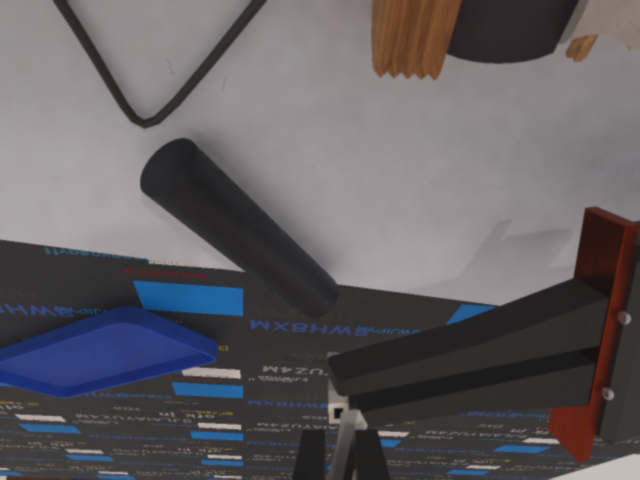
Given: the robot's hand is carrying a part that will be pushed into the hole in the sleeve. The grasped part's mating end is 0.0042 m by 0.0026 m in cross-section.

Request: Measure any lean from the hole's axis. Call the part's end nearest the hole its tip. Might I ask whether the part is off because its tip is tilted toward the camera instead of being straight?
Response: Yes
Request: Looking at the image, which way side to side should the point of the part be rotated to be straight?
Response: Left
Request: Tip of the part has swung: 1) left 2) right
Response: 2
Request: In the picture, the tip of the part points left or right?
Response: right
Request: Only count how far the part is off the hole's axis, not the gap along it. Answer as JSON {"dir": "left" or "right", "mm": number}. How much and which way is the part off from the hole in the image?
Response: {"dir": "right", "mm": 6}
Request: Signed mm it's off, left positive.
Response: -6 mm
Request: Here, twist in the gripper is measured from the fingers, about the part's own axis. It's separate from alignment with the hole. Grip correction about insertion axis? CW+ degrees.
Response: +23°
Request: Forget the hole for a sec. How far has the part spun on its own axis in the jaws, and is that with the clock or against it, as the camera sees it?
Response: 23 degrees against the clock
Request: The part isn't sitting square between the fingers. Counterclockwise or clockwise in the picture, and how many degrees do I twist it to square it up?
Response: Clockwise, 23°
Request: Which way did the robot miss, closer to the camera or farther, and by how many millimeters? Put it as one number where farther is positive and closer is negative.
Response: -5 mm
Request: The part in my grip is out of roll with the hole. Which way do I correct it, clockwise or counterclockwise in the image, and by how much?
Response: Clockwise, by 22°.
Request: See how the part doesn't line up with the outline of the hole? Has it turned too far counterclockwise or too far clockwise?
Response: counterclockwise
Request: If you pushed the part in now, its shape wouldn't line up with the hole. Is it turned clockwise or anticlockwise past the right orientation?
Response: It's turned anticlockwise past it.
